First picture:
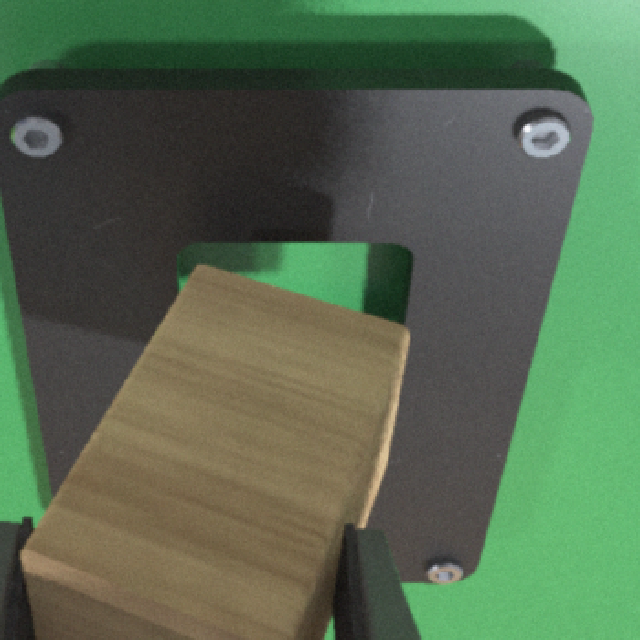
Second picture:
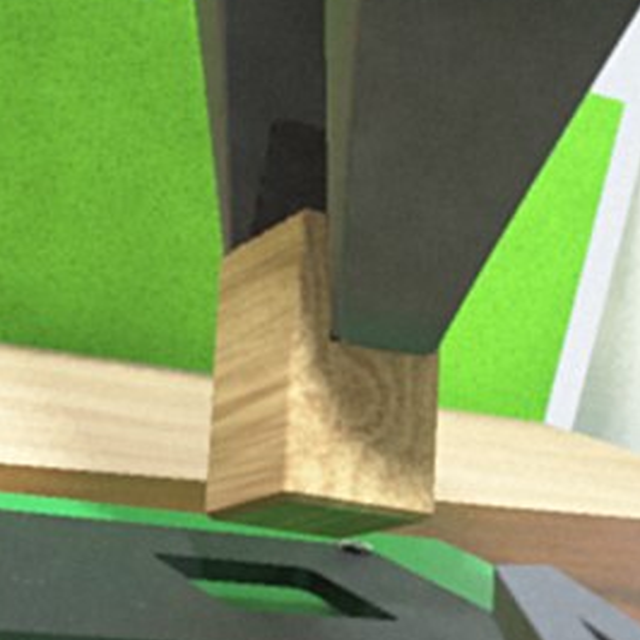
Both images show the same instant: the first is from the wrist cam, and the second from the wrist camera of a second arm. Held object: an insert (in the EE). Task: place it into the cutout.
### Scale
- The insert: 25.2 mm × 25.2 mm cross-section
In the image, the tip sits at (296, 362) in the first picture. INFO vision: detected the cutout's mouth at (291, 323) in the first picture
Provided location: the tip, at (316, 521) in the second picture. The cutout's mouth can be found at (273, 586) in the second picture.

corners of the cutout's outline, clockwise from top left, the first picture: (176, 242), (417, 243), (394, 394), (182, 393)
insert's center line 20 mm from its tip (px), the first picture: (233, 496)
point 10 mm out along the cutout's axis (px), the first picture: (295, 386)
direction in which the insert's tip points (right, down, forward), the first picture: [0.39, -0.56, 0.73]
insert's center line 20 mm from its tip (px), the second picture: (323, 389)
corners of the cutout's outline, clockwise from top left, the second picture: (147, 551), (309, 567), (406, 622), (232, 608)
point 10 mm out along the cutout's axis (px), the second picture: (287, 520)
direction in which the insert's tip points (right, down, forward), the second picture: [-0.06, 0.99, -0.12]
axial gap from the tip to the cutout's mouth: 10.4 mm
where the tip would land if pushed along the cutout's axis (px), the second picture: (301, 588)
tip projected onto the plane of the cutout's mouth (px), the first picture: (292, 297)
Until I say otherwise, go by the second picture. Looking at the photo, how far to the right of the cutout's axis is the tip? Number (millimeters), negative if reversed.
+4.1
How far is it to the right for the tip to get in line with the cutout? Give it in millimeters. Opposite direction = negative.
-4.1
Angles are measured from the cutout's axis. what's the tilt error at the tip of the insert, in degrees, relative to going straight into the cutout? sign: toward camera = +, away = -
+20°
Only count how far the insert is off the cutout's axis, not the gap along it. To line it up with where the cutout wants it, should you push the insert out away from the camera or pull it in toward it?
Pull in
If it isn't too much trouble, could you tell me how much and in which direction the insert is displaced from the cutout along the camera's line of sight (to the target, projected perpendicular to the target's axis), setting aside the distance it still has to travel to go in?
2.6 mm away from the camera
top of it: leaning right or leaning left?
left
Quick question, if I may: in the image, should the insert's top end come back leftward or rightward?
It should come back 9° rightward.
